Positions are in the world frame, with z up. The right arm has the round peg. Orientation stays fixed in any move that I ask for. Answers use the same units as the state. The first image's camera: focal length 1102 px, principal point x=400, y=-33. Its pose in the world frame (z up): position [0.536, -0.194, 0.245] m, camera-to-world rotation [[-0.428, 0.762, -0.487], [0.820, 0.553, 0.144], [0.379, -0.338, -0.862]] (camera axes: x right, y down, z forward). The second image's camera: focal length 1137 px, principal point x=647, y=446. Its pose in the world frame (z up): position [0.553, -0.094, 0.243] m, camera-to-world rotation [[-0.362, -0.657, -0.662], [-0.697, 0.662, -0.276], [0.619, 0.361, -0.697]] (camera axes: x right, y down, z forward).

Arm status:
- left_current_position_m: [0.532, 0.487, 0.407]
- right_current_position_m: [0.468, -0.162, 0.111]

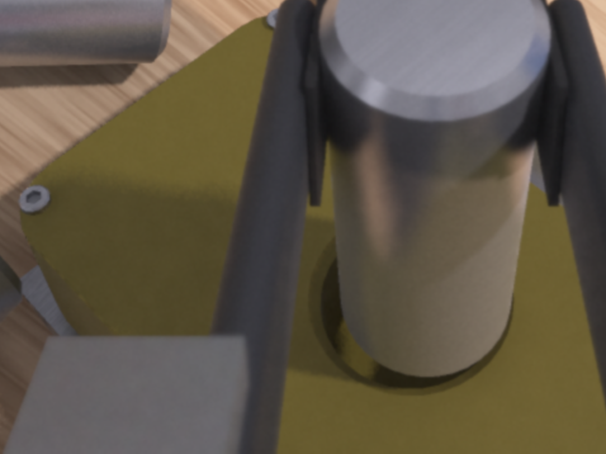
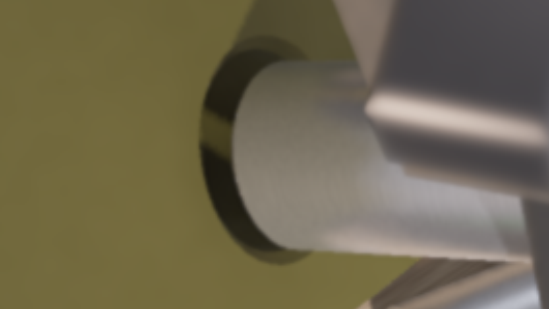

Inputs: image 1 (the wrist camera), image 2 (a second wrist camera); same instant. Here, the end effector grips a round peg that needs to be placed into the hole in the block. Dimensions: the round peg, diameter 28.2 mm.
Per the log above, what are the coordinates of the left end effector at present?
[0.532, 0.487, 0.407]
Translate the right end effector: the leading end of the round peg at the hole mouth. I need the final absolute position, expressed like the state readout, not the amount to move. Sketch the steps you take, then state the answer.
Now at [0.468, -0.162, 0.111]
Move by [-0.001, -0.001, -0.006]
x: 0.468 - 0.001 = 0.467
y: -0.162 - 0.001 = -0.163
z: 0.111 - 0.006 = 0.105
Answer: [0.467, -0.163, 0.105]
